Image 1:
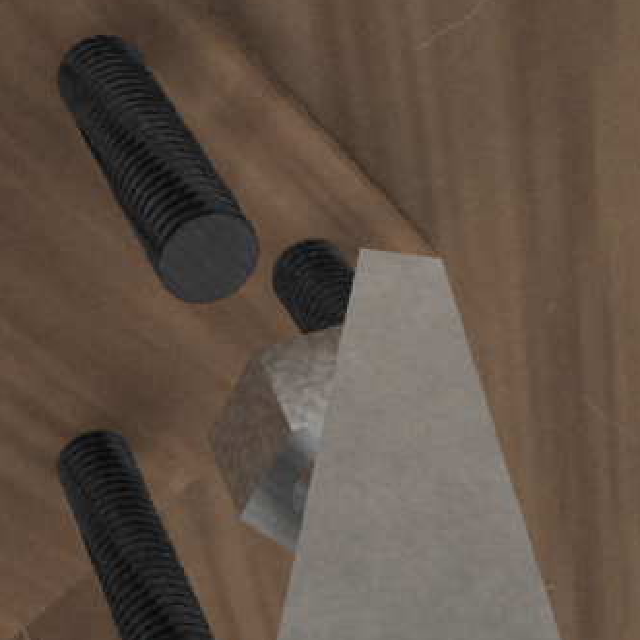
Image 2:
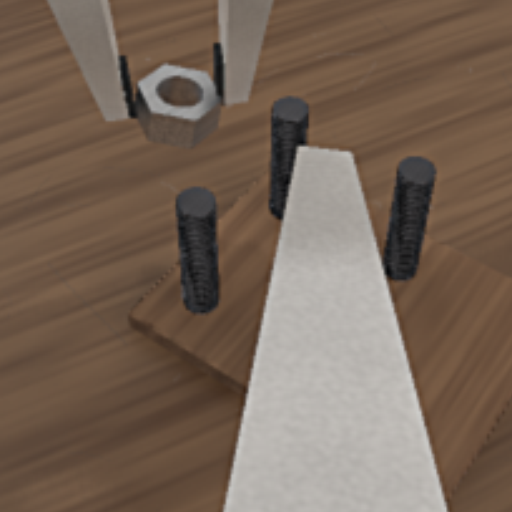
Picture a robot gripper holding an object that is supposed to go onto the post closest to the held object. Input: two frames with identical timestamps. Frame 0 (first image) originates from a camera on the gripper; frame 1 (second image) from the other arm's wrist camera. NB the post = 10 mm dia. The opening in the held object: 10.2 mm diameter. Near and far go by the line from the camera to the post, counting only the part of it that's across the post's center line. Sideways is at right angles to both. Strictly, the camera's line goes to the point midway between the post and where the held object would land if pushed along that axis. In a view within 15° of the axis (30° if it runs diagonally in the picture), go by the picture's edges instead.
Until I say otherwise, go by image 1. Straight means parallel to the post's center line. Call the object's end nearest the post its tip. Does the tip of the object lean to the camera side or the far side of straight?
It leans to the camera side, by 8°.
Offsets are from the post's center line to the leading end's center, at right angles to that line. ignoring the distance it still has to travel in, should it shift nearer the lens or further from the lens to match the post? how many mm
further from the lens, 3.1 mm
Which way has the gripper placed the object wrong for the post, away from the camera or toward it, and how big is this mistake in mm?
Toward the camera, 3.1 mm.
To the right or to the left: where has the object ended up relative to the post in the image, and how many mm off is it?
To the right, 1.8 mm
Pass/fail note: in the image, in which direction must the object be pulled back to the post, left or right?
Left
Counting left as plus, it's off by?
-1.8 mm
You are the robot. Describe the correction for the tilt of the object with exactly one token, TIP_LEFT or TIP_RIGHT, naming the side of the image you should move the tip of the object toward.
TIP_LEFT
